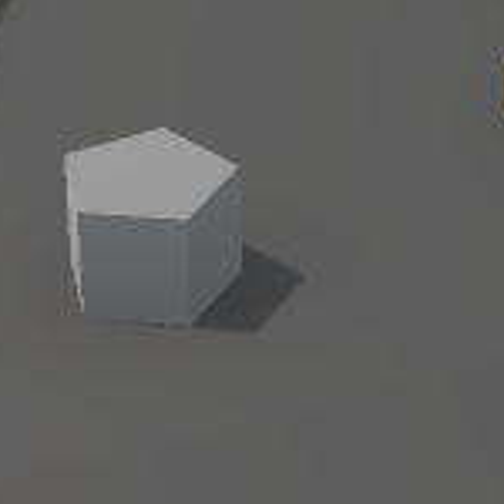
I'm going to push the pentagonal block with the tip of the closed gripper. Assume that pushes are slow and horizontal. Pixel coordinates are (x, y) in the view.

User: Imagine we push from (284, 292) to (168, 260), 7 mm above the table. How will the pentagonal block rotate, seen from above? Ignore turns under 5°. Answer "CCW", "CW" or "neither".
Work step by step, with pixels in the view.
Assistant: In the view, it goes mostly left.
The center of mass is at (148, 228). Projected to the push's height, it's at (149, 256).
The push's line passes through the center of mass.
Pushing left, through the center of mass, slides it with almost no turn.
Answer: neither
